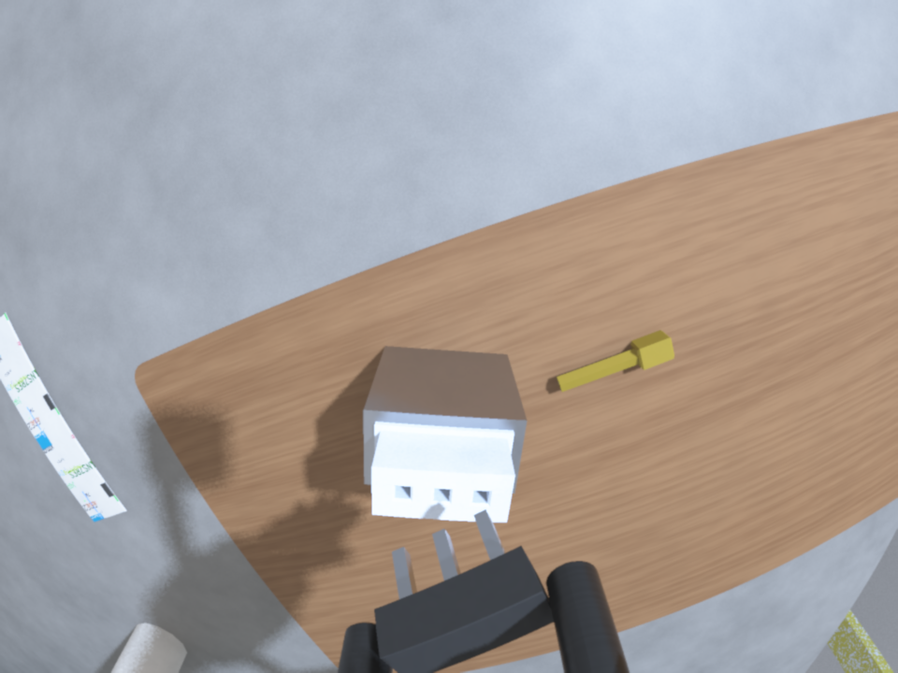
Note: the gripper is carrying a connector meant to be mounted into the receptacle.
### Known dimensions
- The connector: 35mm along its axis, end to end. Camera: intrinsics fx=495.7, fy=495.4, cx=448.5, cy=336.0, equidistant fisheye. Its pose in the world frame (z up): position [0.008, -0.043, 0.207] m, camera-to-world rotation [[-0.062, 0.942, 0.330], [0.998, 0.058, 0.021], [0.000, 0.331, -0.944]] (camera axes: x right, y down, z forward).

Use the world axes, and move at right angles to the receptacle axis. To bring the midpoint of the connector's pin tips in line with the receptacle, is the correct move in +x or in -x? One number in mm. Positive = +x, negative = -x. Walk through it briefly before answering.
Move right ≈ -0.1 mm, along [-0.04, 1.00, 0.00]
Move away from the camera ≈ 4.2 mm, along [1.00, 0.04, 0.00]
x: -0.1 × -0.04 + 4.2 × 1.0 = 4.2 mm
Final answer: 4.2

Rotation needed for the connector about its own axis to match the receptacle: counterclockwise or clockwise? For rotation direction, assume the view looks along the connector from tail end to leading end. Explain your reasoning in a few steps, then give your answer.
Across its leading end, its midline runs from (394, 555) to (488, 513)
Matched to the receptacle, that would run from (388, 538) to (491, 531)
So it's rolled about 29° counterclockwise
Final answer: Clockwise

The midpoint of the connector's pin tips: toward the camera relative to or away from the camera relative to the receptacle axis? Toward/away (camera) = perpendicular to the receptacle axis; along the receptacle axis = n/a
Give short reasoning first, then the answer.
Leading end at (441, 535), receptacle at (441, 496)
Gap along the axis ≈ 22.5 mm
Pushed straight in, it lands at (442, 485)
Its miss has a component of 10.8 px toward the camera
Scale that way ≈ 2.59 px/mm
Offset = 10.8 / 2.59 = 4.2 mm
Final answer: Toward

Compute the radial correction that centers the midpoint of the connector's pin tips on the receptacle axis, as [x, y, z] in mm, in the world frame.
[4.2, 0.1, 0.0]

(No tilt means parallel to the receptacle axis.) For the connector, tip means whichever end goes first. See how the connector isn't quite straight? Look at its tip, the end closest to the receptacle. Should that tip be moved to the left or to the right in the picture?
Right

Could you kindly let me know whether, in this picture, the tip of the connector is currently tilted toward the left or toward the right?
The tip is tilted toward the left.

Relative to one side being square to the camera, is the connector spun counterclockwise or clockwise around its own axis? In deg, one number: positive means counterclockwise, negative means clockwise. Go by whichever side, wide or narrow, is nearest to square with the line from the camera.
14

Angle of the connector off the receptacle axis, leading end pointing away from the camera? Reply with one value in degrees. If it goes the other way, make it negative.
-1

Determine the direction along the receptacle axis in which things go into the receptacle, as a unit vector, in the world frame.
[0.00, 0.00, -1.00]

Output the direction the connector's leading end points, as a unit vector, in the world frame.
[-0.01, -0.19, -0.98]

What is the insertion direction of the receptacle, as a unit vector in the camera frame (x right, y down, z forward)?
[0.00, -0.33, 0.94]

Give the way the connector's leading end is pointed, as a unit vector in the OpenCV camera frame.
[-0.19, -0.34, 0.92]
